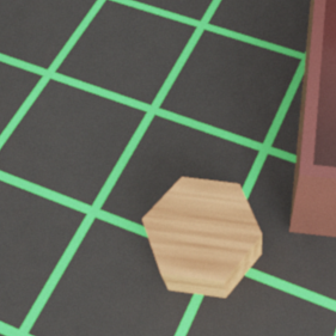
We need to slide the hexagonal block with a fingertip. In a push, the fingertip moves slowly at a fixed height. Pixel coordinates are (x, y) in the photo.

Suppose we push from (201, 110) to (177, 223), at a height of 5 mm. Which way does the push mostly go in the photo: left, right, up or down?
down

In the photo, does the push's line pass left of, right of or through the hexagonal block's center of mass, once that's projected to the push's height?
Left of it

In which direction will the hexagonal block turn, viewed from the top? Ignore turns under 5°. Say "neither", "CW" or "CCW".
CCW
